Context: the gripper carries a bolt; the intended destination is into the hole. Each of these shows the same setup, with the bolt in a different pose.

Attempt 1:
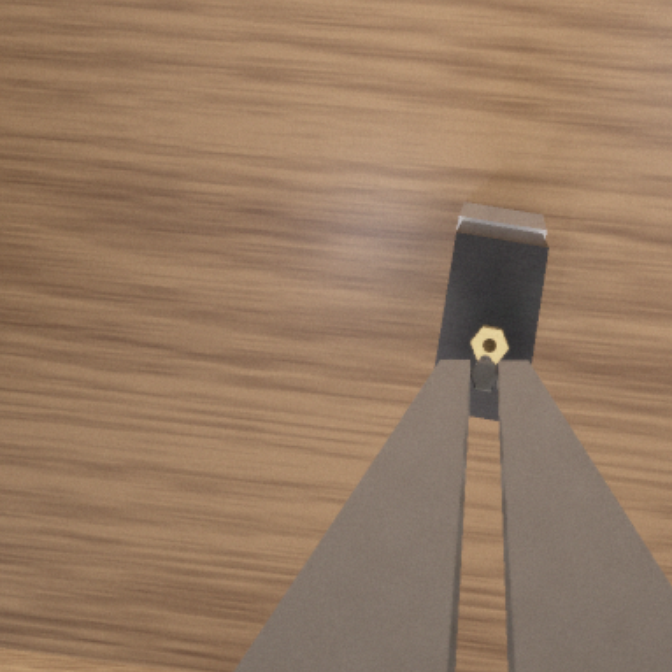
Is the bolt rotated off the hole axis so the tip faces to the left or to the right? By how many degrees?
0°
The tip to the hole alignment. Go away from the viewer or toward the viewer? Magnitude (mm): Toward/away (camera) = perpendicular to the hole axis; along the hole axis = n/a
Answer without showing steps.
away, 1.0 mm

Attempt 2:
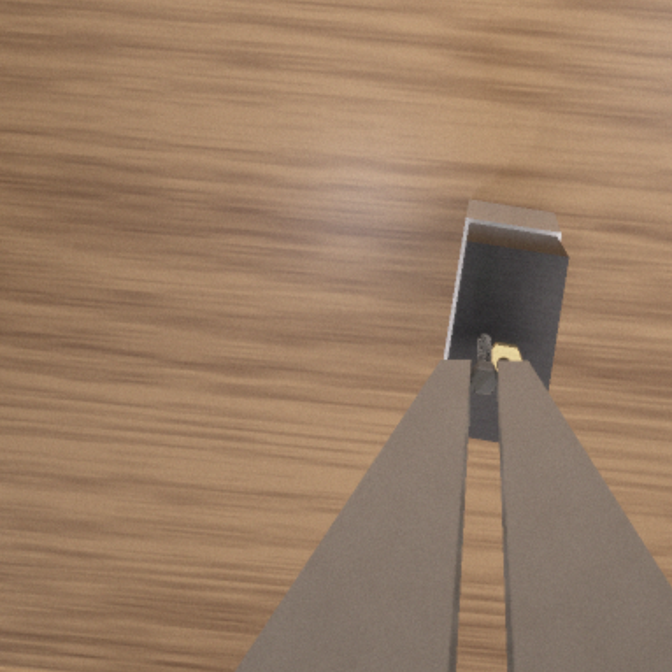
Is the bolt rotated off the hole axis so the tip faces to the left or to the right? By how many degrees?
0°
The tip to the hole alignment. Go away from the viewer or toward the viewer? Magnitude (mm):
away, 5.2 mm

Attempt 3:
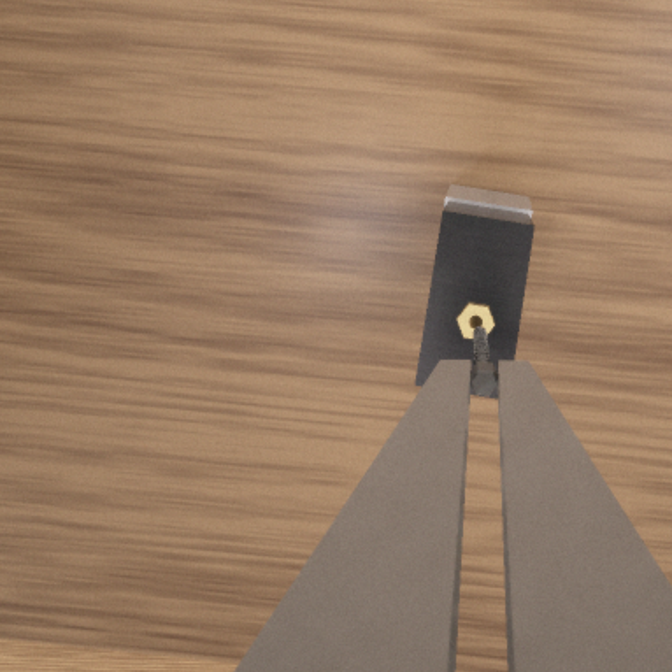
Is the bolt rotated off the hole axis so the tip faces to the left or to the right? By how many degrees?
left, 4°
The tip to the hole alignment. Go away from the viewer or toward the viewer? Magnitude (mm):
away, 2.2 mm

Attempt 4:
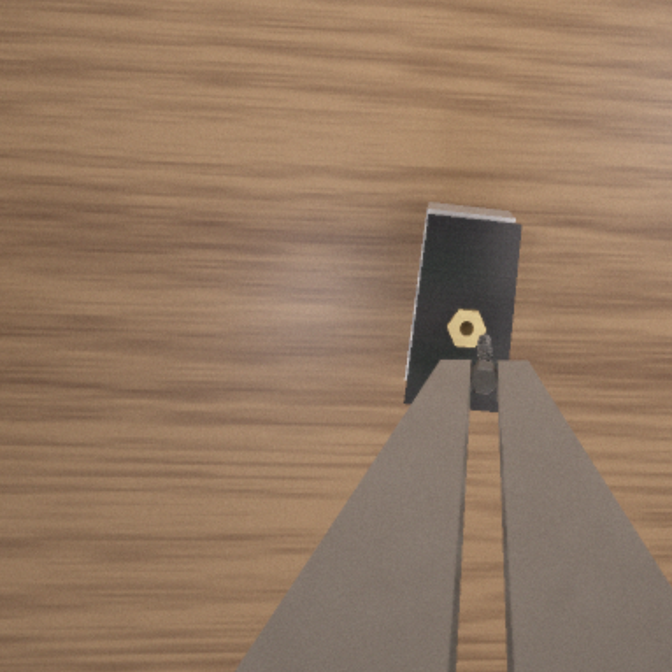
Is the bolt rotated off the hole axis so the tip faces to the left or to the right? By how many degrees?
right, 5°
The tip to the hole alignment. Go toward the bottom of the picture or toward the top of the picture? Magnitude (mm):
up, 0.8 mm

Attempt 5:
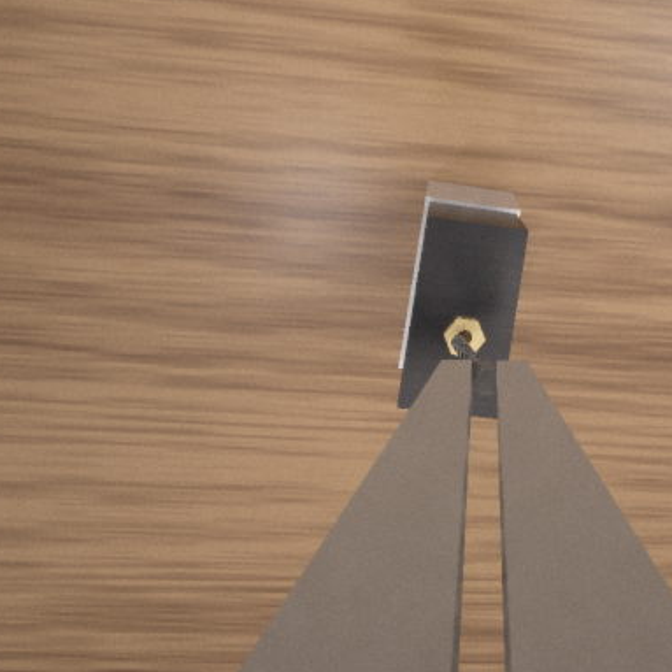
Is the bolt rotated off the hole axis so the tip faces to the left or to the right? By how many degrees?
left, 16°
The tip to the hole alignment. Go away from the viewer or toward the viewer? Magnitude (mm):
away, 0.3 mm

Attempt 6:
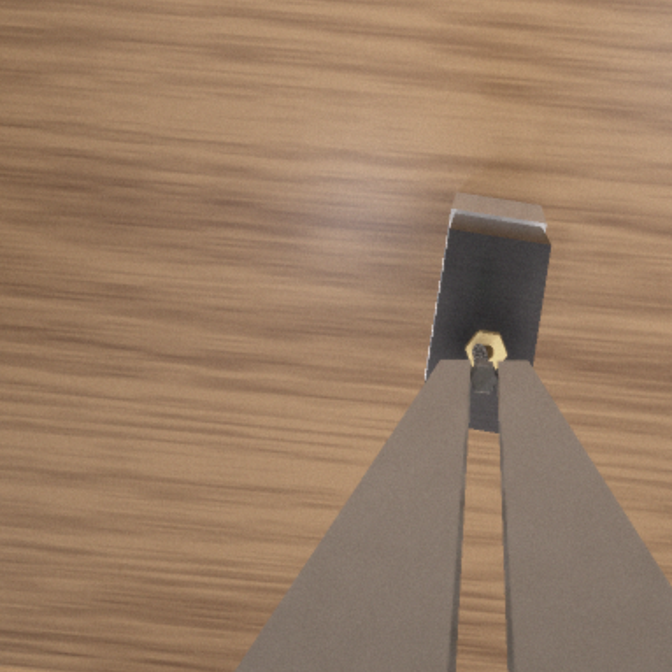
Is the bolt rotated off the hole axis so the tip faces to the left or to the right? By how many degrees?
left, 4°
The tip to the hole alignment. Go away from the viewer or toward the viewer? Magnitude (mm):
away, 0.6 mm

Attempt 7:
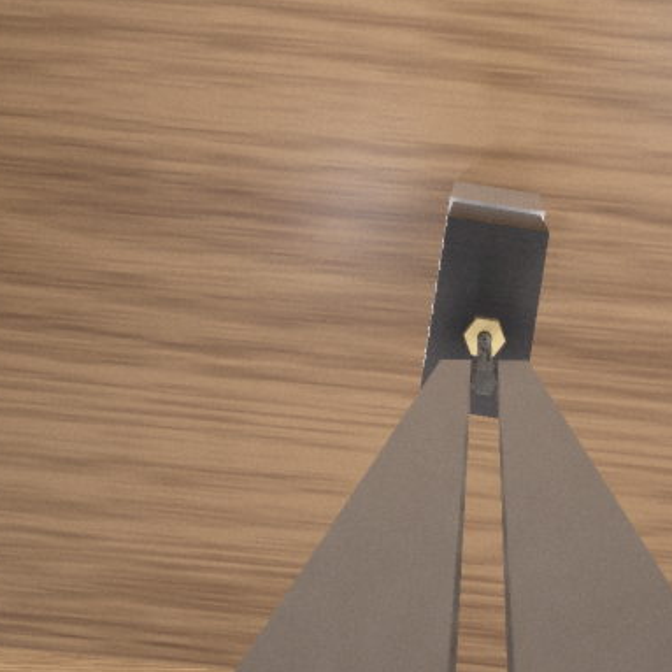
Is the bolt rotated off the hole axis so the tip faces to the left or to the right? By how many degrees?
0°
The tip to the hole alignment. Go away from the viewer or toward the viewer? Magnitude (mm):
0.0 mm

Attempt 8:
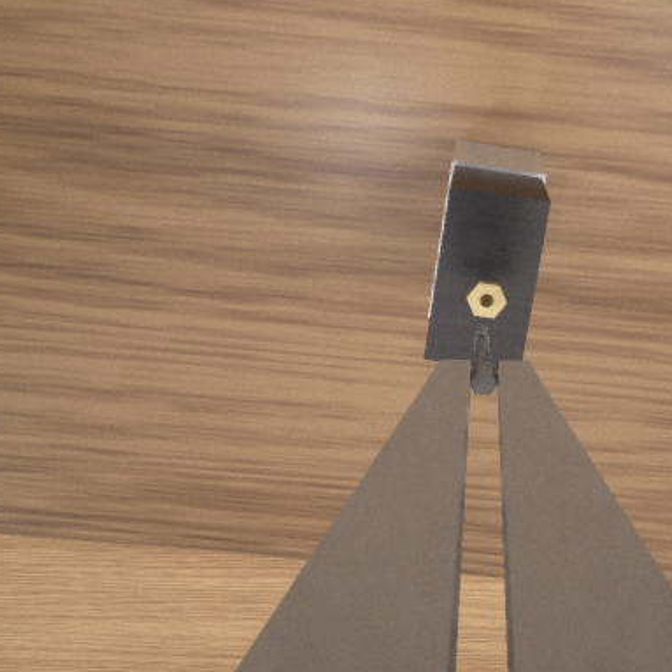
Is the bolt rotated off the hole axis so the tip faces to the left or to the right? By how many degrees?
left, 2°
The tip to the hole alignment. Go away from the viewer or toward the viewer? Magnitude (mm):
toward, 3.4 mm
